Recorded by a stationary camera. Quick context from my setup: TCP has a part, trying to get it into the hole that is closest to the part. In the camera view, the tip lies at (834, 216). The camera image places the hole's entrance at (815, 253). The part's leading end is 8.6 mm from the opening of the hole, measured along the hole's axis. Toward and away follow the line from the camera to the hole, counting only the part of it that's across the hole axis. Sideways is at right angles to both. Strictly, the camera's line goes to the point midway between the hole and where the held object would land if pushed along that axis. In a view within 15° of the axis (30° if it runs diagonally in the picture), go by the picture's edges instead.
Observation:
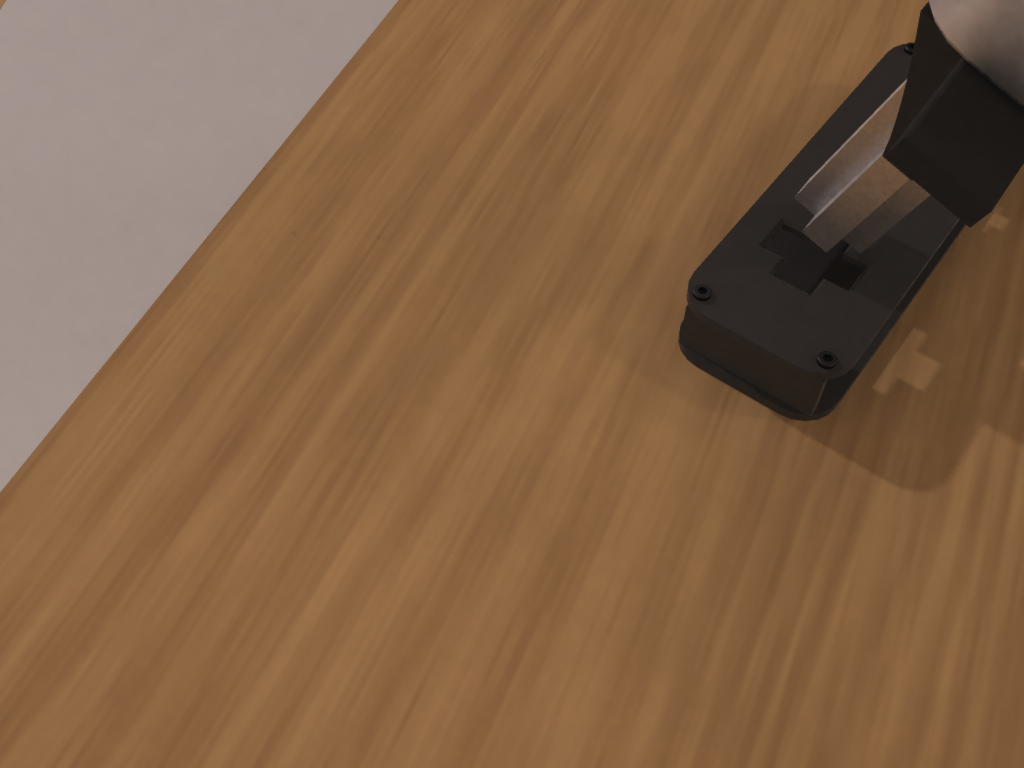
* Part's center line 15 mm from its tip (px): (867, 185)
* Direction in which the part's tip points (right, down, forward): [-0.26, 0.36, 0.90]
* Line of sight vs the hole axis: 44 degrees
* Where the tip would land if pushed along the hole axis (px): (826, 239)
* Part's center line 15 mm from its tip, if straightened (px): (849, 172)
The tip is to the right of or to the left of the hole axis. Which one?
Right
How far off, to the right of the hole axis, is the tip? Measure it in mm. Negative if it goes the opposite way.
1
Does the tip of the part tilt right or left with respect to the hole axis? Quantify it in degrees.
20 degrees left
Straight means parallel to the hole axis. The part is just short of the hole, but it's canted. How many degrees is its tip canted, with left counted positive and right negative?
+20°
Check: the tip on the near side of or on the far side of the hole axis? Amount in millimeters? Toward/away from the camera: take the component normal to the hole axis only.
6 mm to the far side
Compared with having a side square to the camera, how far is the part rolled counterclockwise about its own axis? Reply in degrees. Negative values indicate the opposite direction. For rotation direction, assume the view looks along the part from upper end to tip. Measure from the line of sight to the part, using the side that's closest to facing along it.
7
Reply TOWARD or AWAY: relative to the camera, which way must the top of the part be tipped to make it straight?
AWAY
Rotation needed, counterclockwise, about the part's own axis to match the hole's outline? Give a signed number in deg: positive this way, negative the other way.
-1
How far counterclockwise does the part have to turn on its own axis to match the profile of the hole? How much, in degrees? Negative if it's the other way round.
-1
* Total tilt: 21 degrees
